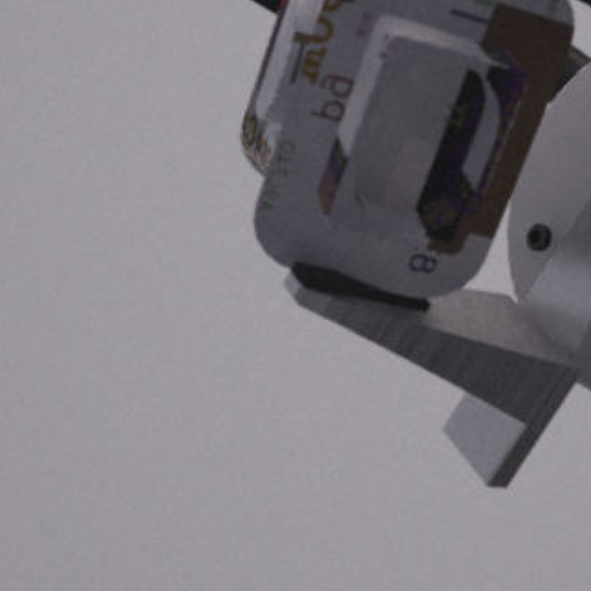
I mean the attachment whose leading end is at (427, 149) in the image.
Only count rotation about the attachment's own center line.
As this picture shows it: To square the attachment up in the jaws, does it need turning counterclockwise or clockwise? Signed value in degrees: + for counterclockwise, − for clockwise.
-11
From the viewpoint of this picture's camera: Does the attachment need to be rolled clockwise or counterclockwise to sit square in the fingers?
clockwise
